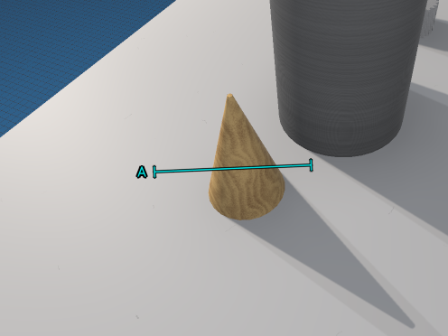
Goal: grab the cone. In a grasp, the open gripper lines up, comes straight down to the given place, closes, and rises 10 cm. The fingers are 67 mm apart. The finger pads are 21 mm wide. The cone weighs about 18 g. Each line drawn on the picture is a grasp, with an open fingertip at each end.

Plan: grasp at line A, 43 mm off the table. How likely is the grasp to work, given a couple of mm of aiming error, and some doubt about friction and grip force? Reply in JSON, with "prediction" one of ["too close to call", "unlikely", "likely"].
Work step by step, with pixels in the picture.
Open fingertips: (154, 171) and (311, 165)
Way in: clear.
Between the pads: nothing. They close 5 mm to the side of it.
Answer: {"prediction": "unlikely"}
